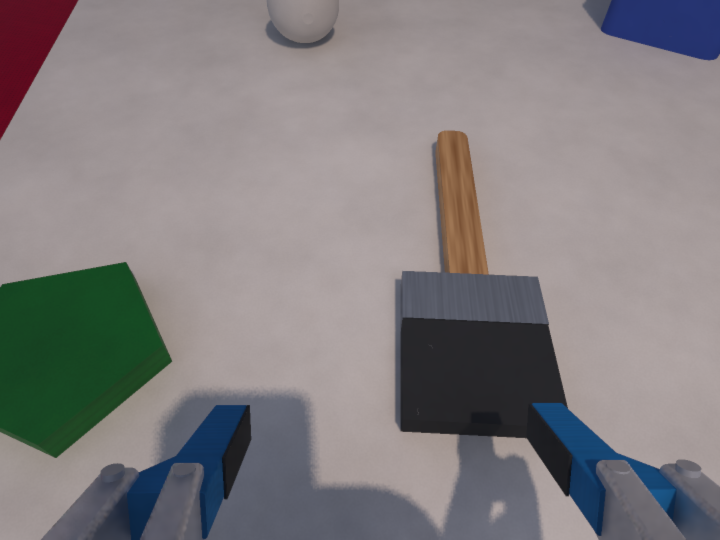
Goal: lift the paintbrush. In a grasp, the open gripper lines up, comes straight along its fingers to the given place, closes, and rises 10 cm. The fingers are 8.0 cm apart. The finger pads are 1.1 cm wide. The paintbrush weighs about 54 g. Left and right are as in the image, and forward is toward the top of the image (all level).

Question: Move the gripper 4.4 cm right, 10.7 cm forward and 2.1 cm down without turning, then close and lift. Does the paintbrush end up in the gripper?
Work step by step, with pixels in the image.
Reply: Open fingertips: [386, 216] and [558, 216]
Their height above the table: 2.9 cm
Way in: clear.
Between the pads: nothing. They close 1.7 cm to the side of it.
Answer: No.
